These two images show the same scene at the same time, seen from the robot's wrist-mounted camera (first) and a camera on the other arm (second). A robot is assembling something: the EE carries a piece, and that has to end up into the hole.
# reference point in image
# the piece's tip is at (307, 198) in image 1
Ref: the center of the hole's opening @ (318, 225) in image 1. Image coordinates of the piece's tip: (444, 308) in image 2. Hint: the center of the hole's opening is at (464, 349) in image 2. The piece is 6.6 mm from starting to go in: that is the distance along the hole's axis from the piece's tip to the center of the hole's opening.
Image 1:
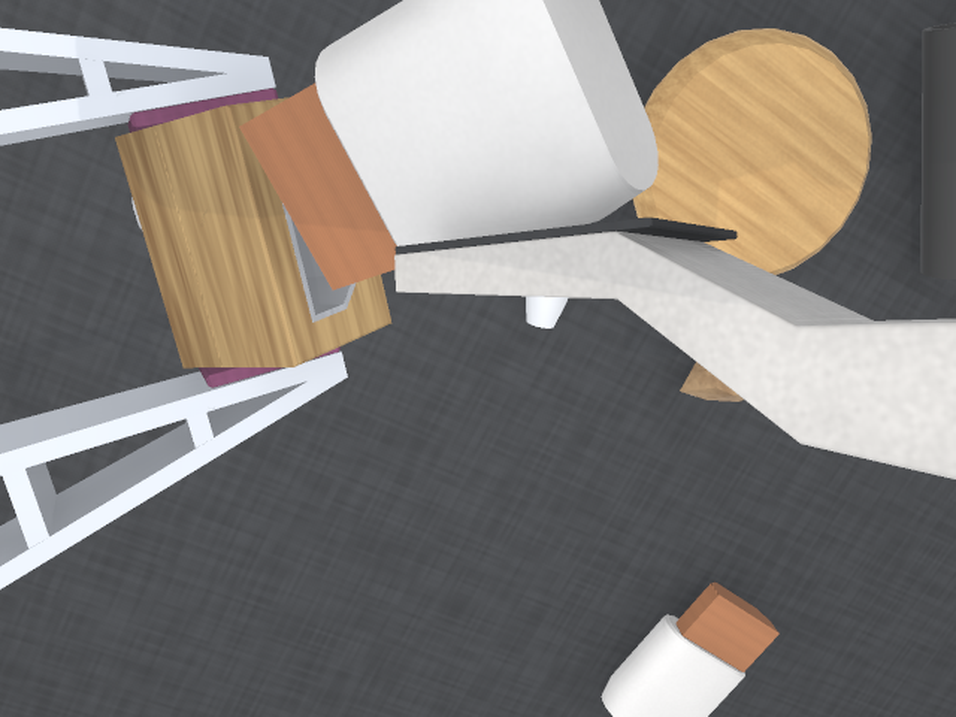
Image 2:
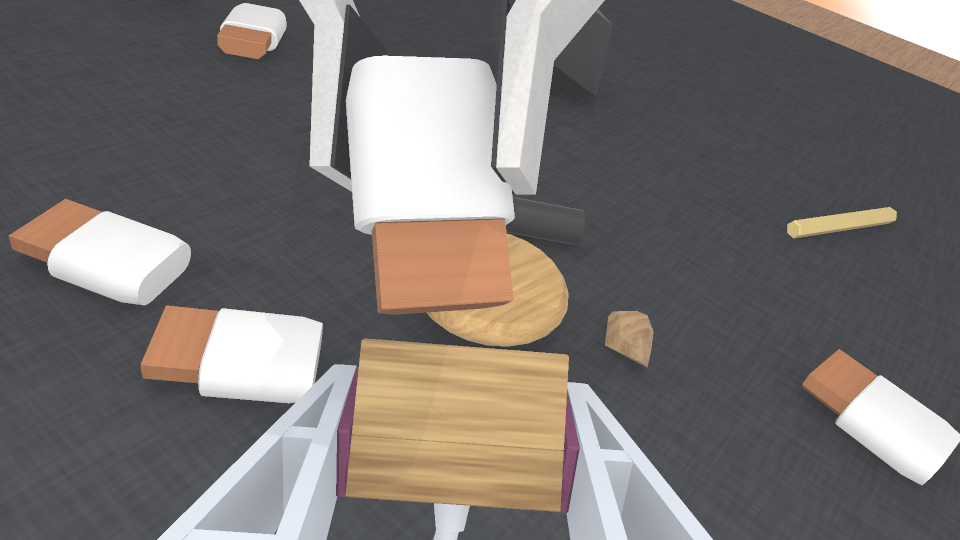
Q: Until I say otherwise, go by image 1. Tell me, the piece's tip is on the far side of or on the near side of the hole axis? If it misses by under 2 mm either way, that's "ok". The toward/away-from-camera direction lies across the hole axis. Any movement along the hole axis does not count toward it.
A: Near side
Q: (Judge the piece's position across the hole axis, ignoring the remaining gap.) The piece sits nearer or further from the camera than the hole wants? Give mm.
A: Nearer, 7 mm.
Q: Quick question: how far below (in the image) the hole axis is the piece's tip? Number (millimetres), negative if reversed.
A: -4
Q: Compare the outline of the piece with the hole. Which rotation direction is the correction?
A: Clockwise
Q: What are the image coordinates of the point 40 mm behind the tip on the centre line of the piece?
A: (556, 86)
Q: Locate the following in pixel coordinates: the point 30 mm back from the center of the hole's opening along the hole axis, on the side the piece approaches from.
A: (487, 200)
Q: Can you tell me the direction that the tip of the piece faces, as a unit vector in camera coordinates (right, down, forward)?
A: [-0.76, 0.18, 0.62]
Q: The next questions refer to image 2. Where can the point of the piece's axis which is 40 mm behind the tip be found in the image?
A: (424, 98)
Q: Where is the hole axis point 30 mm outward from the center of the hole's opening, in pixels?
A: (476, 194)
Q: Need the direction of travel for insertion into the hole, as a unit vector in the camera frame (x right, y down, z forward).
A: [-0.08, 0.98, -0.16]
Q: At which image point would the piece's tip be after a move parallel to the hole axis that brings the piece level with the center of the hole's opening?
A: (440, 345)
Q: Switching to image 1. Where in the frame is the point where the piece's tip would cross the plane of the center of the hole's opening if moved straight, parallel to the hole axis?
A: (274, 204)
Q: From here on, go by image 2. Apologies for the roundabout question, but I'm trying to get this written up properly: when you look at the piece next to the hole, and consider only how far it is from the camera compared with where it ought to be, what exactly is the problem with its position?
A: It's too close to the camera
